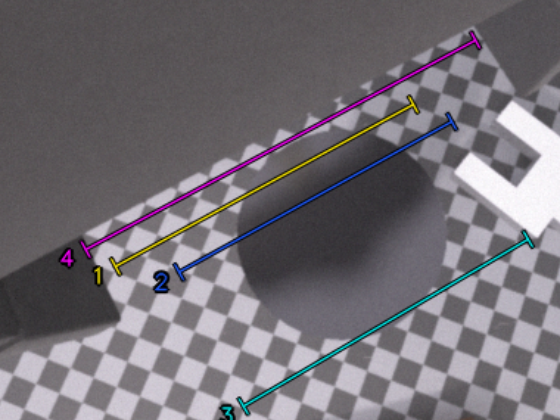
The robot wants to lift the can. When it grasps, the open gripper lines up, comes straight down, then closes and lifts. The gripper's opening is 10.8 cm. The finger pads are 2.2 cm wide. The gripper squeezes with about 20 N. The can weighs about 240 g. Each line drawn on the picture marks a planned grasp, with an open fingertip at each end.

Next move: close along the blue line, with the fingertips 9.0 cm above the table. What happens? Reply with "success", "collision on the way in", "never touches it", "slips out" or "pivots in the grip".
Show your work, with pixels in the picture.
Open fingertips: (179, 272) and (451, 121)
Way in: clear.
The fingers overlap it by 4.4 cm from their tips.
Width at the pads: 5.0 cm
Once gripped, the pads press on it about 15° from head-on.
Weight: about 240 g
Center of mass: (345, 246), 1.9 cm horizontally from the middle of where it's gripped
The pads can hold that.
Answer: success
